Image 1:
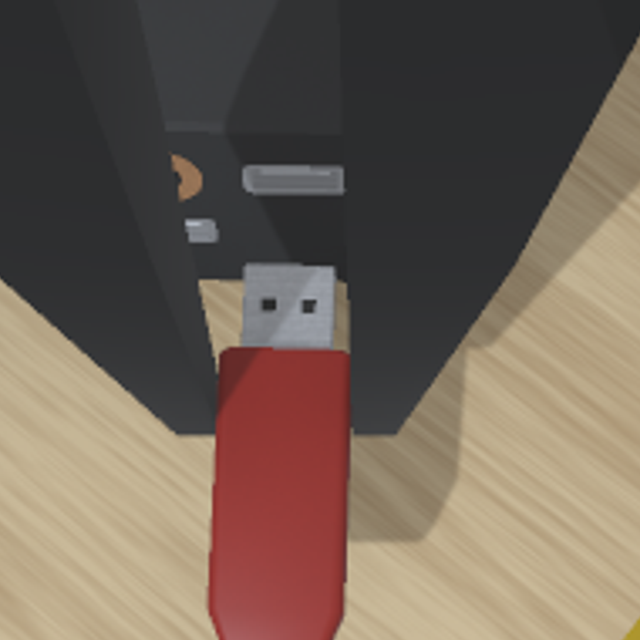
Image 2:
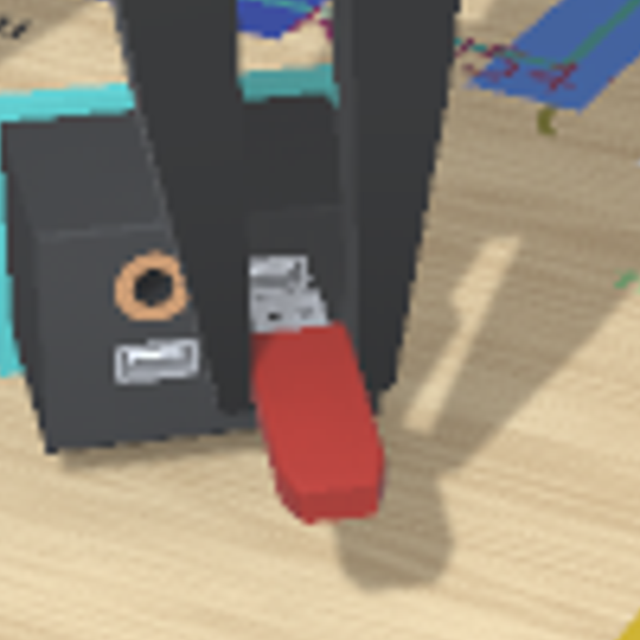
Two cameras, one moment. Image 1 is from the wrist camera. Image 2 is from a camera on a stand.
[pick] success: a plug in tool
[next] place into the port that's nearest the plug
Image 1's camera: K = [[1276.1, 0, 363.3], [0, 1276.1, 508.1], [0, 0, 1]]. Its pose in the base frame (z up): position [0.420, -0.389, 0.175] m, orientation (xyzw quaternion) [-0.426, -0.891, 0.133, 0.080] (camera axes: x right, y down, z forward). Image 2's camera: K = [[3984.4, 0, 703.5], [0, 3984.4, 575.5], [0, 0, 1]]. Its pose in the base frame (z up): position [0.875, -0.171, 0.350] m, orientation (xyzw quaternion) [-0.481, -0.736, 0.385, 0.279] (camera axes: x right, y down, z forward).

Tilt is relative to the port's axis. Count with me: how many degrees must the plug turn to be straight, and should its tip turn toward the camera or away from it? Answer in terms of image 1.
9 degrees, away from the camera.
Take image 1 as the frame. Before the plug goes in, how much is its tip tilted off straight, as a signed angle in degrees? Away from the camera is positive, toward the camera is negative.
-9°
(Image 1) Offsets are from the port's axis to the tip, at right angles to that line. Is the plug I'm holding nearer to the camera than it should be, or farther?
It's nearer than it should be.
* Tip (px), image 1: (291, 270)
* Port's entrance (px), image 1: (294, 179)
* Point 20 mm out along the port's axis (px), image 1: (292, 308)
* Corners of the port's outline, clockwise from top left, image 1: (250, 169), (338, 171), (338, 189), (252, 188)
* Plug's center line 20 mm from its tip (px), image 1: (285, 416)
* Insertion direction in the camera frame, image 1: [0.00, -0.95, 0.31]
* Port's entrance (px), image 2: (266, 276)
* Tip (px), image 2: (283, 303)
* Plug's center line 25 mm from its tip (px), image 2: (309, 398)
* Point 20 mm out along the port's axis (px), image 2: (289, 333)
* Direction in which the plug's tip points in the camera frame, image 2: [-0.25, -0.66, 0.71]
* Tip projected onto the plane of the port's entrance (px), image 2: (265, 258)
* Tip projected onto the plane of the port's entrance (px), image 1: (293, 166)
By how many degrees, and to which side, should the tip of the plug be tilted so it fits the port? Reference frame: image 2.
4° to the left
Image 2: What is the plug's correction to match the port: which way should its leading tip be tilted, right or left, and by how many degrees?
Left, 4 degrees
